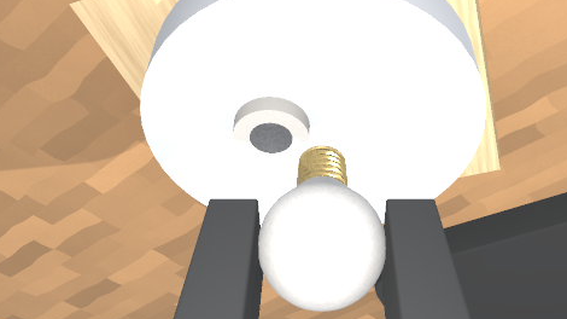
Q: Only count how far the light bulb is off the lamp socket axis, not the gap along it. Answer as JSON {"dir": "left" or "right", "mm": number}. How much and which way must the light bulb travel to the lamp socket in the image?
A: {"dir": "left", "mm": 13.8}
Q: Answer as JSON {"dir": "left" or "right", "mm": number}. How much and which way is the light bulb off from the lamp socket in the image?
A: {"dir": "right", "mm": 13.8}
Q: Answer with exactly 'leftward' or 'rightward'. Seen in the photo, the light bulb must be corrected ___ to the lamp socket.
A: leftward
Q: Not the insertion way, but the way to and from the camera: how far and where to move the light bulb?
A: 18.0 mm farther from the camera
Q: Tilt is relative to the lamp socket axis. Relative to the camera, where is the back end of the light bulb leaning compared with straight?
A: Toward the camera
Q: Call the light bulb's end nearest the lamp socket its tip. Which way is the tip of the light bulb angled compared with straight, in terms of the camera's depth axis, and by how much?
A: Away from the camera, 9°
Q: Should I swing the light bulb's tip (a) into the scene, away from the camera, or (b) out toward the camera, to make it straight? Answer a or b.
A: b
